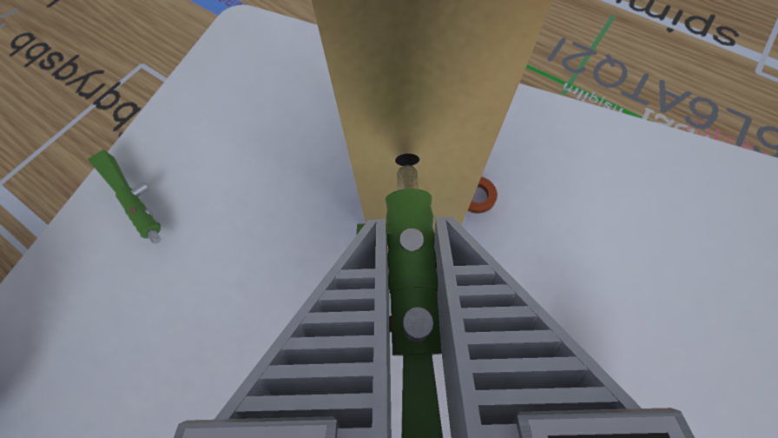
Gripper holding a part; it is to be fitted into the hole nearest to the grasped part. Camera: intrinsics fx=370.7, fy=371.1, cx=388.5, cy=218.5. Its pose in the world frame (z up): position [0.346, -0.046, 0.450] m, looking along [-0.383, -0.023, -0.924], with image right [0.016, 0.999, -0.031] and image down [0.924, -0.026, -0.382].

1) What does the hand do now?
It's lined up and straight, so slide it straight in.
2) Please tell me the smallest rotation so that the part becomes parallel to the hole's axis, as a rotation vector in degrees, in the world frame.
[0, 0, 0]
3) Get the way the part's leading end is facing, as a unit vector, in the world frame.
[-1.00, -0.01, 0.00]
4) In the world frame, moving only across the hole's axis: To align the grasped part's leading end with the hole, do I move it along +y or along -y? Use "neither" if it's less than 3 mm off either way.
neither
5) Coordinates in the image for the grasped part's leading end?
[407, 169]
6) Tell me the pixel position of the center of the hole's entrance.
[407, 160]
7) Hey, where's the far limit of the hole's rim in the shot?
[407, 166]
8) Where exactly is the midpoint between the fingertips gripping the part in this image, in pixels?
[410, 245]
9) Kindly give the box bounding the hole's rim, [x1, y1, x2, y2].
[396, 153, 418, 166]
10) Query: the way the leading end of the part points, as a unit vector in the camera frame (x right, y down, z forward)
[-0.03, -0.92, 0.38]
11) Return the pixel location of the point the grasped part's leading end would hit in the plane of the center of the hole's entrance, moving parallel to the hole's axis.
[406, 160]
